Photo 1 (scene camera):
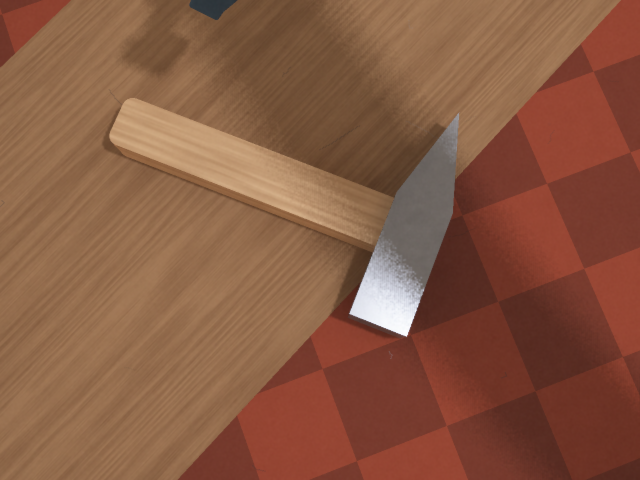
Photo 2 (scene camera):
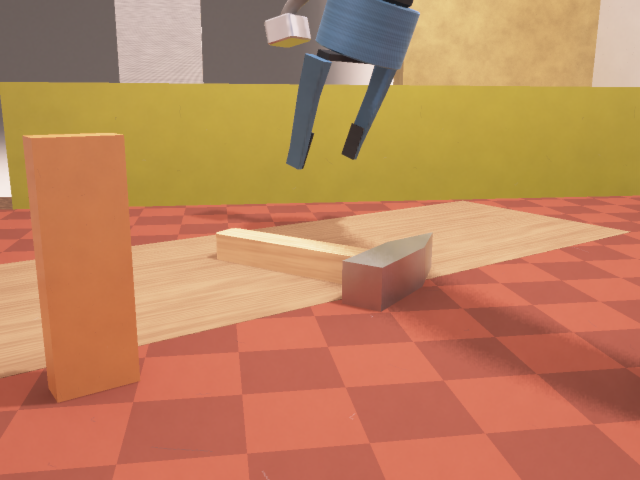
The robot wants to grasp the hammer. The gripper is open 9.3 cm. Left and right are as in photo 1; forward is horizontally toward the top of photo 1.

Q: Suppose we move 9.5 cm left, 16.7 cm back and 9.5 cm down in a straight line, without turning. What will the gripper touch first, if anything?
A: The hammer
